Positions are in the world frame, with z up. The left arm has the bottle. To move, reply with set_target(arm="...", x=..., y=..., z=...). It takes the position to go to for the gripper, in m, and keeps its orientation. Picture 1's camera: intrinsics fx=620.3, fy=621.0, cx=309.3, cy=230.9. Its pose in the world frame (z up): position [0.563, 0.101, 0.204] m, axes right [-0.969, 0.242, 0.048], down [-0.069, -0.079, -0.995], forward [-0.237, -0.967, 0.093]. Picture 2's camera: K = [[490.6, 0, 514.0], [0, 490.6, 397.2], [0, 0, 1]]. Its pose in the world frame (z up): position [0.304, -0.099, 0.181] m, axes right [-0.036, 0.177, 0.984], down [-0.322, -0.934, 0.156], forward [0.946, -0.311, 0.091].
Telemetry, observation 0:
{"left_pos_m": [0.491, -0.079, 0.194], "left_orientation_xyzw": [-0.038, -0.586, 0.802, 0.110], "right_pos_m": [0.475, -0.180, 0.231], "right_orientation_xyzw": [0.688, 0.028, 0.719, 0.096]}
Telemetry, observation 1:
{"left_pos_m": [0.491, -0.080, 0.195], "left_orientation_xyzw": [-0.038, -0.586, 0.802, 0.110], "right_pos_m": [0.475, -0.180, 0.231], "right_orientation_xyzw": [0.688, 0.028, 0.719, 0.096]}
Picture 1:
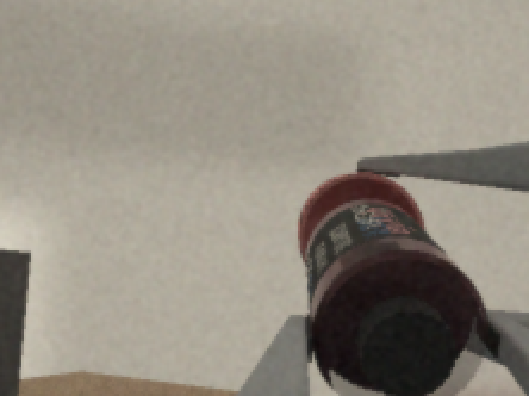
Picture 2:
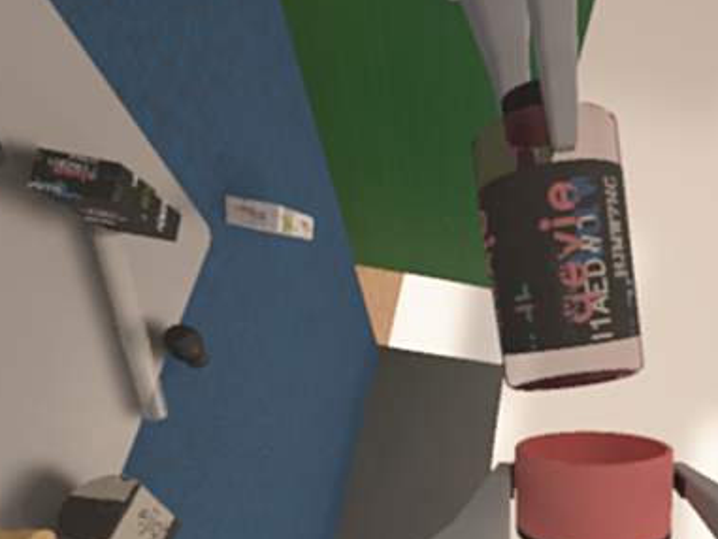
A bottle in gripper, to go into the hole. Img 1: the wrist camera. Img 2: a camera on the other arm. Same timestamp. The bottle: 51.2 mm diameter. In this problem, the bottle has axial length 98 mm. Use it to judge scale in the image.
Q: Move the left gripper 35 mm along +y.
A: set_target(arm="left", x=0.491, y=-0.045, z=0.195)
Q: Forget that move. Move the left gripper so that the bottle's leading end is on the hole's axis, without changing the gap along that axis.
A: set_target(arm="left", x=0.491, y=-0.079, z=0.202)
